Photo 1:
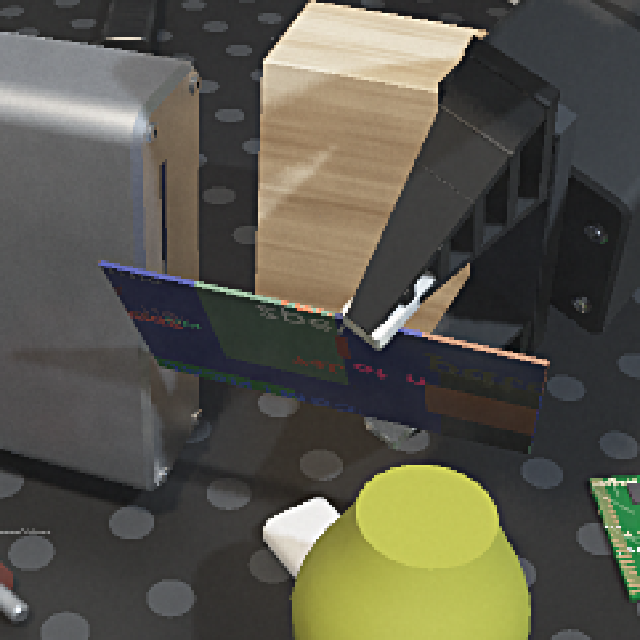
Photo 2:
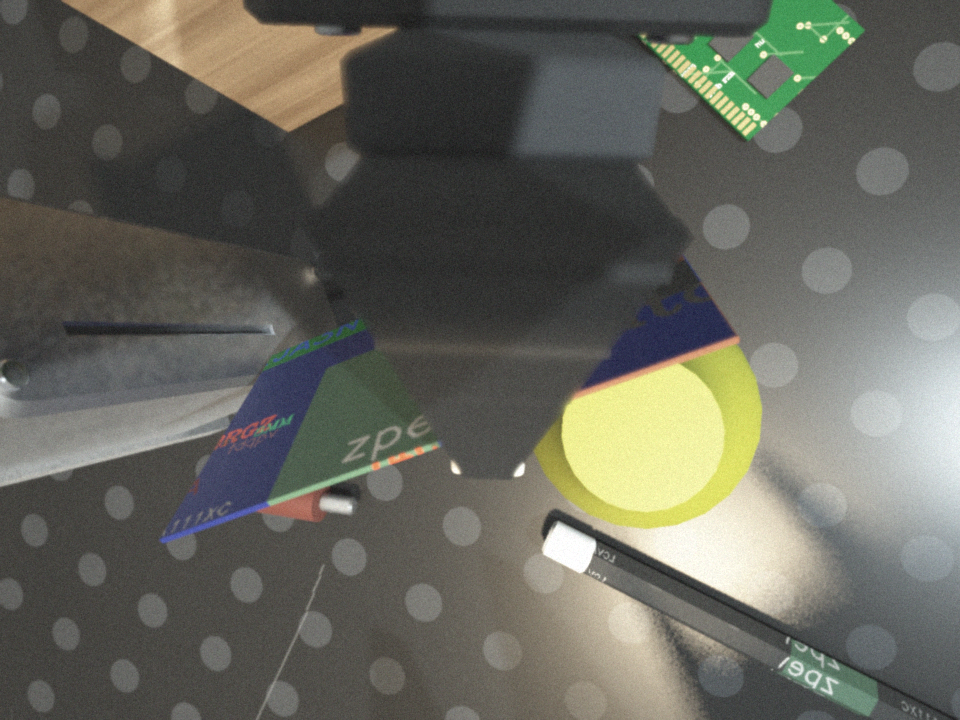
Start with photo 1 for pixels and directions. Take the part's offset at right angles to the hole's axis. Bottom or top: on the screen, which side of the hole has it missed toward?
bottom

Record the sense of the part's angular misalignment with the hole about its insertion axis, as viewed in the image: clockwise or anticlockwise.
anticlockwise

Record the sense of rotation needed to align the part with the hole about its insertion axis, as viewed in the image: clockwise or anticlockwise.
clockwise

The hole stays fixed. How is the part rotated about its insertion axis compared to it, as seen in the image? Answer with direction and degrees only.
counterclockwise 30 degrees

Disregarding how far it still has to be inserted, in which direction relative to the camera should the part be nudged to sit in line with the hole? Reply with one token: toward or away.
away

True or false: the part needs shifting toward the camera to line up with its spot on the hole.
False

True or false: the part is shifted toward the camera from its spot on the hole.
True
